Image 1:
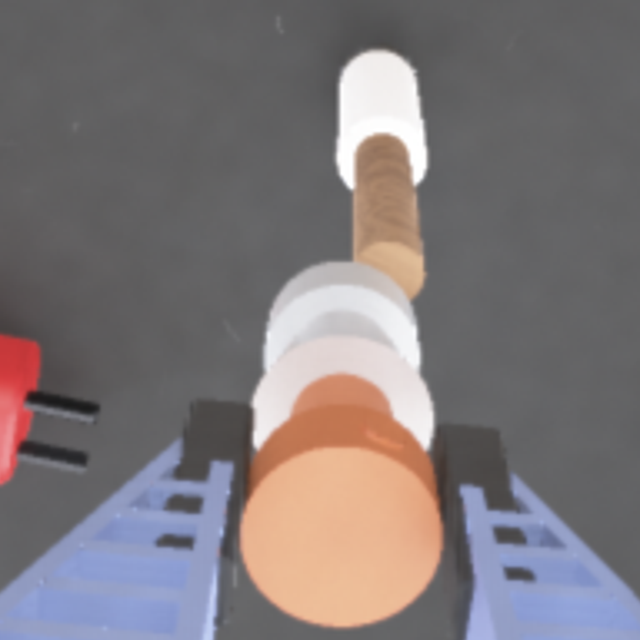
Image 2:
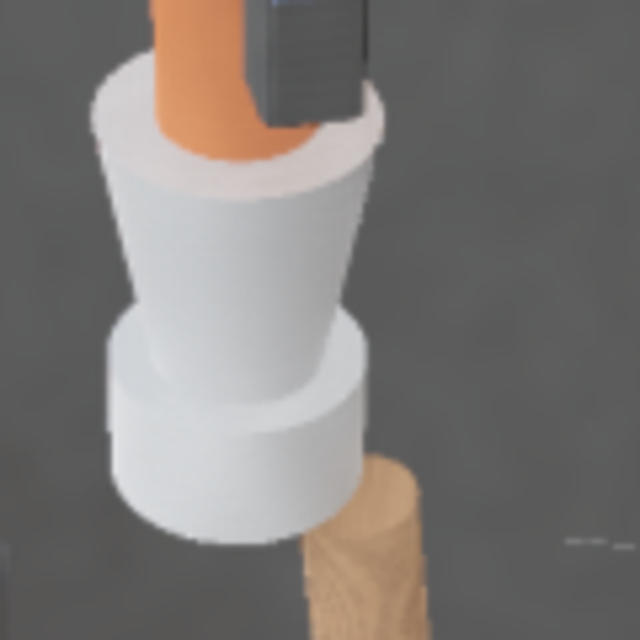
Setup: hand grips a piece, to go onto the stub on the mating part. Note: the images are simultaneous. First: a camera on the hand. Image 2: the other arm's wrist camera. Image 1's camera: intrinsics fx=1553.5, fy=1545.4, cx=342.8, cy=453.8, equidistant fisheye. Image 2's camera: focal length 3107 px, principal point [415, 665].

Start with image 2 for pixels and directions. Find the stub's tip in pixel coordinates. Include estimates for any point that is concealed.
[357, 495]
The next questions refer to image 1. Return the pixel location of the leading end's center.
[342, 330]
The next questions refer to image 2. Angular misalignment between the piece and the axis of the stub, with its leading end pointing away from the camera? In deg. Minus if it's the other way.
-1
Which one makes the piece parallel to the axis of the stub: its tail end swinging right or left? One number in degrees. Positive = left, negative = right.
6
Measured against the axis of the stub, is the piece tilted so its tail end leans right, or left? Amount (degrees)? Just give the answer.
6° right
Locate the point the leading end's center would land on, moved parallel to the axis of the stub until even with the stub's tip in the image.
[239, 474]
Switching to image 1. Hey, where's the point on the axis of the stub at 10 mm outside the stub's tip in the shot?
[389, 302]
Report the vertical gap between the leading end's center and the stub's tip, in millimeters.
1.2
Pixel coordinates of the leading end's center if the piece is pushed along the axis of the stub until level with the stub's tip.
[342, 327]
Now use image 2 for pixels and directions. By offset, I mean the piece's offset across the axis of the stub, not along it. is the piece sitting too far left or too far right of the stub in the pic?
too far left
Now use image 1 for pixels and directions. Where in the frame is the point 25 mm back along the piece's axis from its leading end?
[341, 392]
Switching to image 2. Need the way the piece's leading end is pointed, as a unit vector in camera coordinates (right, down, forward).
[-0.04, 0.72, 0.69]
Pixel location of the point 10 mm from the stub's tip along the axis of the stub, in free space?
[348, 405]
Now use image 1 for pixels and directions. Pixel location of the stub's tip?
[388, 274]
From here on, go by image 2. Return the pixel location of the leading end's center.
[237, 464]
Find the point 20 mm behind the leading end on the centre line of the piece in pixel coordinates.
[237, 274]
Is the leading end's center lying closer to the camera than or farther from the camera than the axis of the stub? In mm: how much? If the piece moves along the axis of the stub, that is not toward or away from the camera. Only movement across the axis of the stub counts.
4.3 mm farther
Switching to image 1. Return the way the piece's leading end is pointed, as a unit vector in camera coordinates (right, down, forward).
[0.00, -0.40, 0.92]
